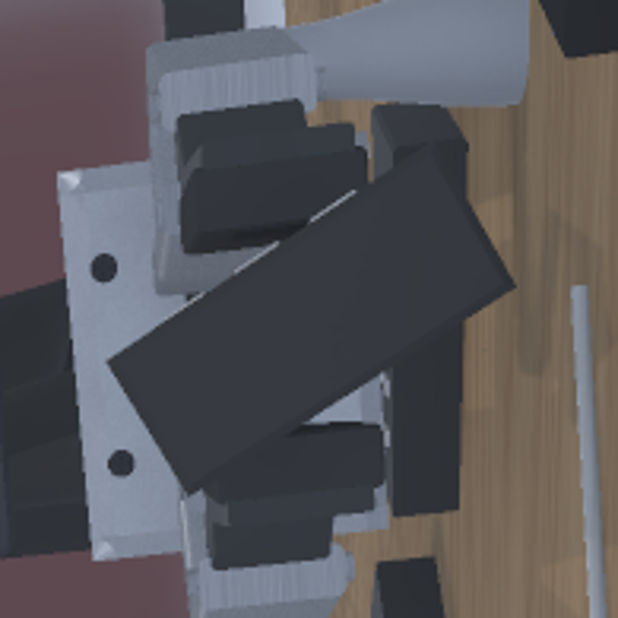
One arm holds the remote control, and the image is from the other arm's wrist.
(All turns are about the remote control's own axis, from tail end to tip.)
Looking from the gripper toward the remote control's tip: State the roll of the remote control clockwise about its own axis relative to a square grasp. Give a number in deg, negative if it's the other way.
27

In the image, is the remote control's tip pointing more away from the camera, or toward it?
Toward

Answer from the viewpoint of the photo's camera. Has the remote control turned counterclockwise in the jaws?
Yes
